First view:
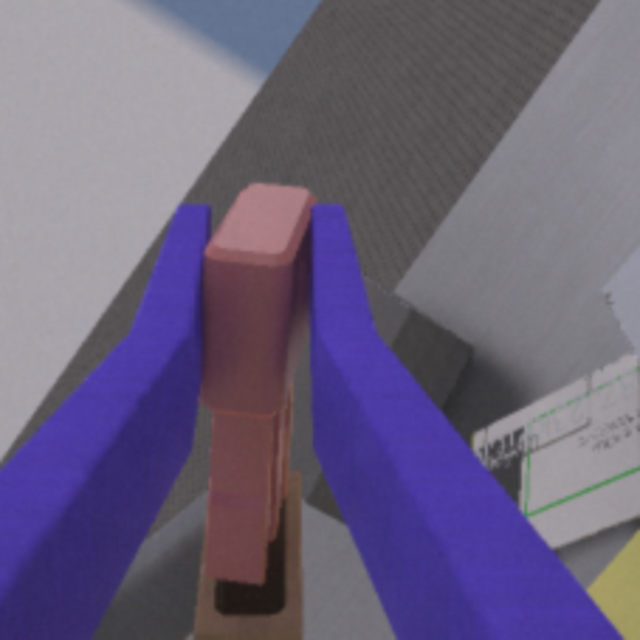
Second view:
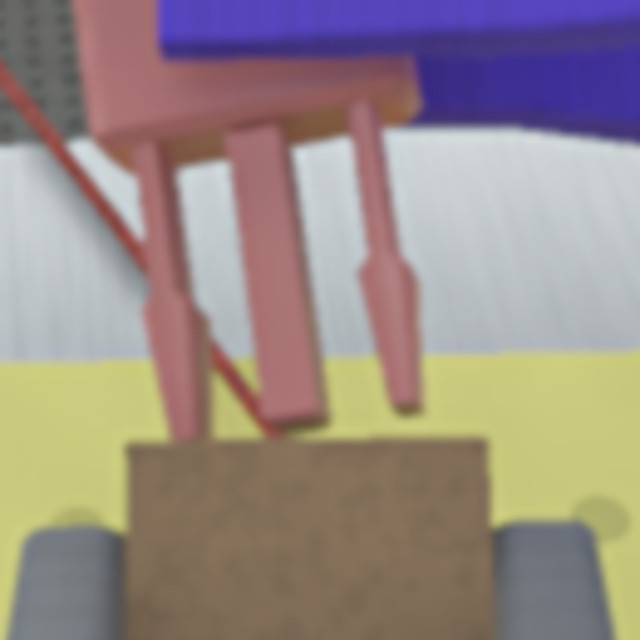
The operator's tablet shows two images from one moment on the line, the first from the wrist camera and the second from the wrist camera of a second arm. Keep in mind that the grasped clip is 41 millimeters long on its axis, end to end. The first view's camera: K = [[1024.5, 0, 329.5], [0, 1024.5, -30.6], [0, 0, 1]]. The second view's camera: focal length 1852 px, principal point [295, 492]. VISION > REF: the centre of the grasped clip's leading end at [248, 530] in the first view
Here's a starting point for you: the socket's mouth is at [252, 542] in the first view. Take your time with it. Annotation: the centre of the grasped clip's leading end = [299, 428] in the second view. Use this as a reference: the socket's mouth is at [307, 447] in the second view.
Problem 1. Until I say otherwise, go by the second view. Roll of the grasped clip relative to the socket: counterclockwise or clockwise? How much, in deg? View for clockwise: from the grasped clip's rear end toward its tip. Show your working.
Across its tip, its midline runs from [180, 447] to [421, 407]
Matched to the socket, that would run from [177, 444] to [422, 411]
So it's rolled about 10° clockwise
Answer: Clockwise, 10 degrees

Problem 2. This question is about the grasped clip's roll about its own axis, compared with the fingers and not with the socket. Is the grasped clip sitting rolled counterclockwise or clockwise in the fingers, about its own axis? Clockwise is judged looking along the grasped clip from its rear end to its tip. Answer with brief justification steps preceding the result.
Across its tip, its midline runs from [180, 447] to [421, 407]
Square in the fingers, that would run from [177, 444] to [422, 411]
So it's rolled about 9° clockwise
Answer: Clockwise

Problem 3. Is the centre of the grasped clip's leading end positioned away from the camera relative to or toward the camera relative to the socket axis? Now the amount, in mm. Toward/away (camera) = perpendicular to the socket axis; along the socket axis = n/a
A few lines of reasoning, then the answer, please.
The second view: tip at [299, 428], socket at [307, 447]
The first view: tip at [248, 530], socket at [252, 542]
Let g be the gap along the axis, d the offset away from the second view's camera, and s the offset to the right in the second view
s ≈ -0.5 mm
In the second view it looks 1.4 mm out along the axis: 0.99 g - 0.11 d = 1.4
In the first view it looks -0.5 mm across the axis (right is positive): 1.0 d - 0.03 s = -0.5
Solving: g = 1.4 mm, d = -0.5 mm
Answer: Toward, 0.5 mm

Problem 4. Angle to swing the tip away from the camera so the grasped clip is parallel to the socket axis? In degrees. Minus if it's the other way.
2

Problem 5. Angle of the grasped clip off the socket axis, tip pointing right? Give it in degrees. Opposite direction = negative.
7

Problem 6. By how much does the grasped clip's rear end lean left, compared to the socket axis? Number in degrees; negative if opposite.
7

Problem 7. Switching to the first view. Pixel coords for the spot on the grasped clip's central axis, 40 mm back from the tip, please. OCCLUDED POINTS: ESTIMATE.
[264, 224]

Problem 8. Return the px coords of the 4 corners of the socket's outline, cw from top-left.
[224, 480], [286, 480], [286, 615], [212, 616]

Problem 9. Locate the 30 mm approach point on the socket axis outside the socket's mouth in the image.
[254, 331]

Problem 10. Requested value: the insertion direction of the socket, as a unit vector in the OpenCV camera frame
[-0.02, 0.97, 0.25]

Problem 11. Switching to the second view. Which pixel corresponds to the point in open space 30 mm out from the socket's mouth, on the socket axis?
[301, 42]

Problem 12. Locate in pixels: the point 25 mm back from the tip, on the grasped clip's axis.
[253, 96]

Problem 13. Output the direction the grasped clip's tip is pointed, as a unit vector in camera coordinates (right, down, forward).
[0.14, 0.98, -0.13]

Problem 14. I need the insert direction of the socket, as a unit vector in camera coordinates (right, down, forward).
[0.01, 1.00, -0.09]

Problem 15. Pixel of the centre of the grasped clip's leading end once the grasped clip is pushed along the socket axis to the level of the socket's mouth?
[300, 446]

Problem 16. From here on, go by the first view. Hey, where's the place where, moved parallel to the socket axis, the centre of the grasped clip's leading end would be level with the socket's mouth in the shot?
[248, 539]

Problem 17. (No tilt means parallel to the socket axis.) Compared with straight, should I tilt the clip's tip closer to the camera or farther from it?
Farther from the camera.

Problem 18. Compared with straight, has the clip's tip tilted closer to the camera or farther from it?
Closer to the camera.
